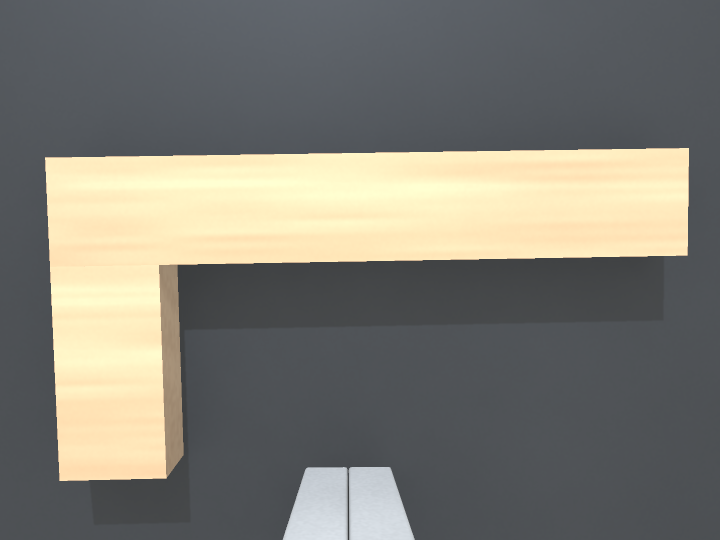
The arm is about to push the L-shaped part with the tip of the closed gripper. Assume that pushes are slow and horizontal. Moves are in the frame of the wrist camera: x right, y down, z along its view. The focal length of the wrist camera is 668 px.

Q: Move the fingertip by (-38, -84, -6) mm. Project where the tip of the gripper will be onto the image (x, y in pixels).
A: (146, 90)

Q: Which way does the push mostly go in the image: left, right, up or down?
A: up

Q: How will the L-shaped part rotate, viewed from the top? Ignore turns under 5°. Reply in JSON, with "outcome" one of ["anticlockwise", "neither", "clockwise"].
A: {"outcome": "clockwise"}
